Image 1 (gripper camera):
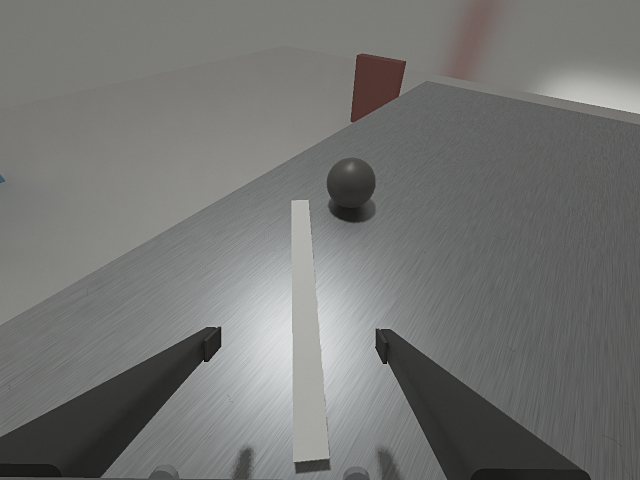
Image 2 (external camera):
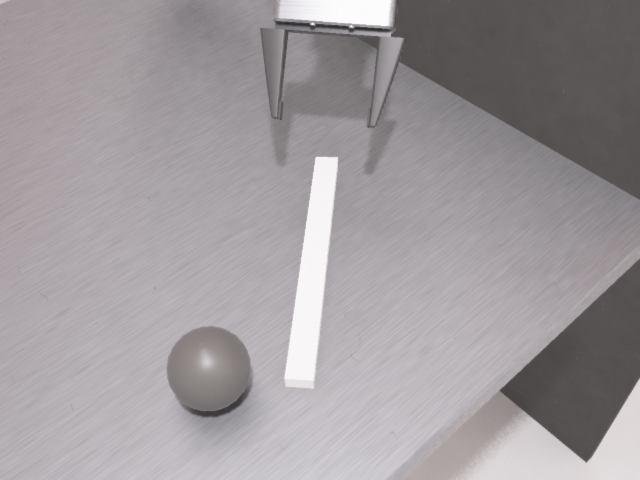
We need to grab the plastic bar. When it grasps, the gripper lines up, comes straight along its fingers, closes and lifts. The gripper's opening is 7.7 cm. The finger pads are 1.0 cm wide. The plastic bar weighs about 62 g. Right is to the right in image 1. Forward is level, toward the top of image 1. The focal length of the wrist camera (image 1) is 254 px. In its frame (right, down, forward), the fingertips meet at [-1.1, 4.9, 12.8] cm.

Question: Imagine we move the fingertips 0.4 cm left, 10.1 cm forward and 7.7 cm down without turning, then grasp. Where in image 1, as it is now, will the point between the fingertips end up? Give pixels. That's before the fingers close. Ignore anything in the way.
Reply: [304, 267]

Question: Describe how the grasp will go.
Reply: It's held firmly, and lifts cleanly.
